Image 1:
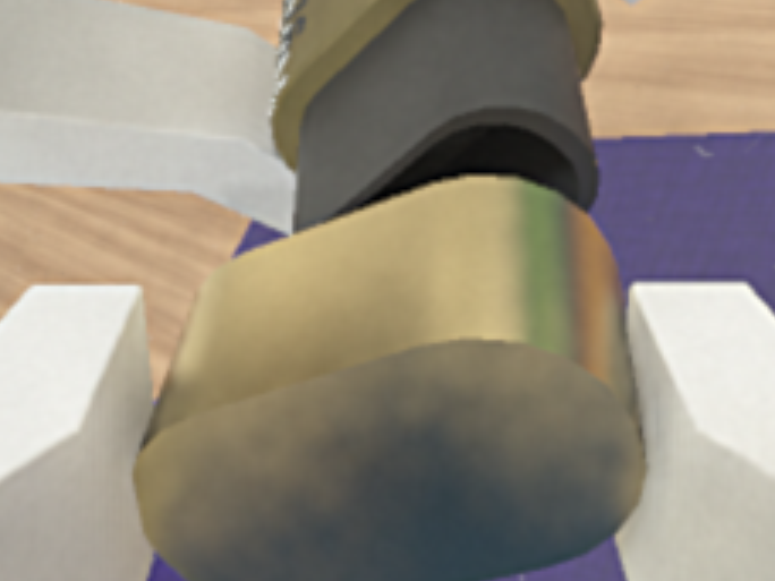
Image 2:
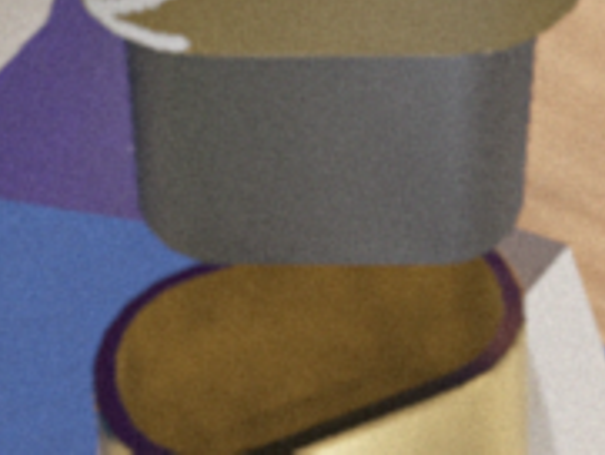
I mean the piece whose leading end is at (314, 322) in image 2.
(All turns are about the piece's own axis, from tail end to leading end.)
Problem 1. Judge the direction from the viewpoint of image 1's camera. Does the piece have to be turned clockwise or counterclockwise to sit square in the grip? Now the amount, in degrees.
25 deg clockwise

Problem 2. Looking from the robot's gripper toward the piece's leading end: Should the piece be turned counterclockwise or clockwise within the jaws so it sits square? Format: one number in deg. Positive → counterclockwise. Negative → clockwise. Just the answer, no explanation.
-25
